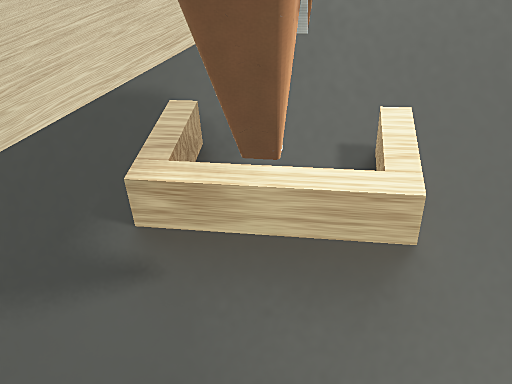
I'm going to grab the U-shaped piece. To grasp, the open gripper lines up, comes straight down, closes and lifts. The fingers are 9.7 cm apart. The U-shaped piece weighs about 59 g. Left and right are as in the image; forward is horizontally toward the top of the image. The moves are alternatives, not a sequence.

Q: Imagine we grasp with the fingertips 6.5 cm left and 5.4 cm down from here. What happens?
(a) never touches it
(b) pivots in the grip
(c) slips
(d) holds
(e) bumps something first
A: e

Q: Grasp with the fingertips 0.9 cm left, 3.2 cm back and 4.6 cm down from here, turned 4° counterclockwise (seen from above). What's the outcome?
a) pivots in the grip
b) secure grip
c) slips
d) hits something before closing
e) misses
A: b

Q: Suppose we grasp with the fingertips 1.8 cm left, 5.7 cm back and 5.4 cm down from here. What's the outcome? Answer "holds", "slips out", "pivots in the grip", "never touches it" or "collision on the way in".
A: collision on the way in

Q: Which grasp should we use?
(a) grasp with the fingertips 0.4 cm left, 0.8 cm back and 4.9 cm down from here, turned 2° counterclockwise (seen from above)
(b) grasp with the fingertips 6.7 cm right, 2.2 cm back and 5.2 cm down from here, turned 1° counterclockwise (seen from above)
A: (a)

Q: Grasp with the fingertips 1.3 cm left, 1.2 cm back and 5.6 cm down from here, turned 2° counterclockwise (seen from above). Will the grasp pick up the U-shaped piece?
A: Yes.

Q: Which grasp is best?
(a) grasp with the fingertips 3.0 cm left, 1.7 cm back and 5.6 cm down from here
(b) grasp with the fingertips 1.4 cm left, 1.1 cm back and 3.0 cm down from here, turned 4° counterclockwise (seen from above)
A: (a)

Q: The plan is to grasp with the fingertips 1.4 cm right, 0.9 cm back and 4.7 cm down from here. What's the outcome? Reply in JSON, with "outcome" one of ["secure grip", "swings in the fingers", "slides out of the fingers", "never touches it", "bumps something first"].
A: {"outcome": "secure grip"}

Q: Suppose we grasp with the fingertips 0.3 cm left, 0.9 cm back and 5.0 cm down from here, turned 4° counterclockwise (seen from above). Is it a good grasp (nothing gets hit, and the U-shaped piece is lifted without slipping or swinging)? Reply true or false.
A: true
